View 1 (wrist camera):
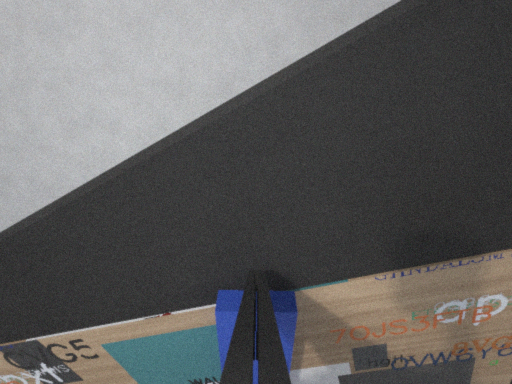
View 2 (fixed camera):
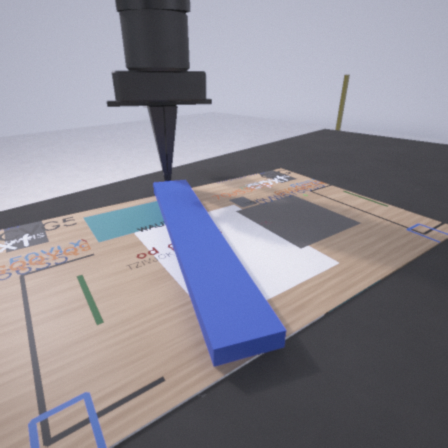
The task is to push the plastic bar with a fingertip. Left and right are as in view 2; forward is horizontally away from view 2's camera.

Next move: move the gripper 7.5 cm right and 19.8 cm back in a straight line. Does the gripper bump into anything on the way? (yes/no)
yes
